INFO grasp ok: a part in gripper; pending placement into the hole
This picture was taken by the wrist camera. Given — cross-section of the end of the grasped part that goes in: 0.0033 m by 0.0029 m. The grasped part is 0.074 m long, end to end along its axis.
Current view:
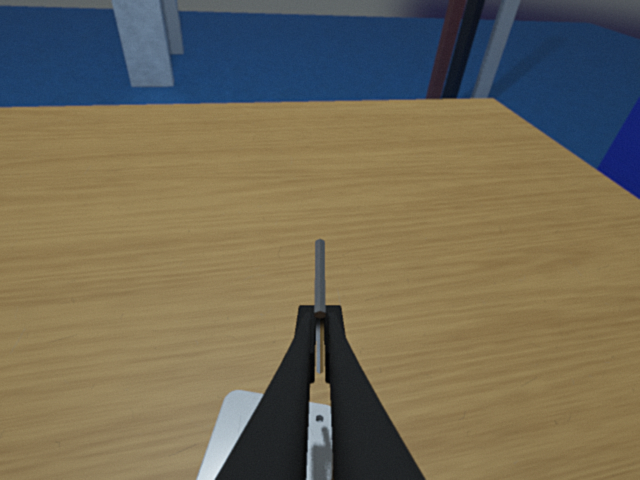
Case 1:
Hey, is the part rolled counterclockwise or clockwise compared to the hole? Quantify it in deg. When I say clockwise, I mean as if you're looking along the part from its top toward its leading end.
Hard to tell from this view: somewhere between 22 degrees clockwise and 13 degrees counterclockwise. A closer look or another angle would help.

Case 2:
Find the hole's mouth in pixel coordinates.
(319, 418)

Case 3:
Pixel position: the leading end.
(320, 370)

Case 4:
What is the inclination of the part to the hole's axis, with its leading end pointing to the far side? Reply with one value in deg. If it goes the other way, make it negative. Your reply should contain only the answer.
3

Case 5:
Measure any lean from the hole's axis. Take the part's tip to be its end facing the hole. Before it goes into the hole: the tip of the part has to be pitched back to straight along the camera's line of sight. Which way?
Toward the lens

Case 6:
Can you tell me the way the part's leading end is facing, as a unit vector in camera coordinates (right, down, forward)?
[0.00, 0.74, 0.67]

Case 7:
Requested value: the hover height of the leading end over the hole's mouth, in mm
34.8 mm

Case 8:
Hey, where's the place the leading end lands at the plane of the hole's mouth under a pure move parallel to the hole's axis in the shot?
(315, 410)

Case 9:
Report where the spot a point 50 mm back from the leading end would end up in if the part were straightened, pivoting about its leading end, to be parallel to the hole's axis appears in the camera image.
(329, 290)

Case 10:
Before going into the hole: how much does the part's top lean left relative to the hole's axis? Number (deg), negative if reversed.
4

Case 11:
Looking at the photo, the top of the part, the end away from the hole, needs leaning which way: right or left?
right

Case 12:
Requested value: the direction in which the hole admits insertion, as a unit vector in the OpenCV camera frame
[-0.07, 0.76, 0.64]

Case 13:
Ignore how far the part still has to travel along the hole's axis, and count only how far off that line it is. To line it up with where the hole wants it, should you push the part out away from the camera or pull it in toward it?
Pull in

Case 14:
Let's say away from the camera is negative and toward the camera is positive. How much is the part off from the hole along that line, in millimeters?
-3.7 mm
